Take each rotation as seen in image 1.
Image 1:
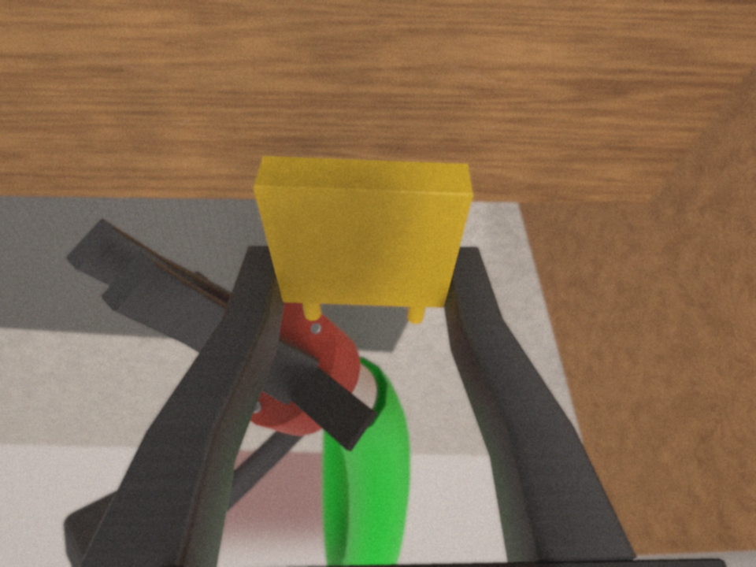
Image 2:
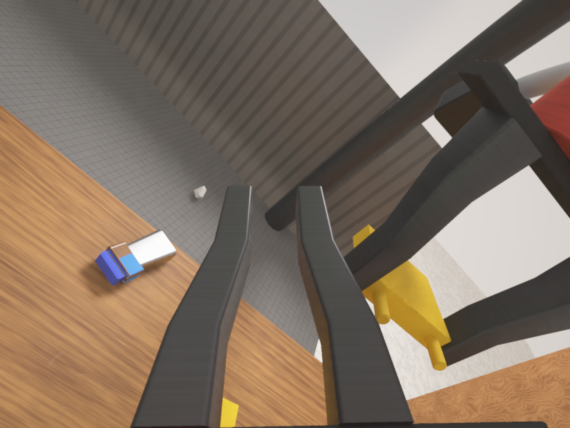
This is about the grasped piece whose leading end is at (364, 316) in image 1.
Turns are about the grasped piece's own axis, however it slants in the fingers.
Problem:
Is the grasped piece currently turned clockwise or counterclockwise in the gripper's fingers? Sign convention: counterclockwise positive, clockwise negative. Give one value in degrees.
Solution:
-3
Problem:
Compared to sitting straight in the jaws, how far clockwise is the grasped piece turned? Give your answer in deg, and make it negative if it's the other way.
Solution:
3
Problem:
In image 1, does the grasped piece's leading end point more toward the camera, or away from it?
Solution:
away
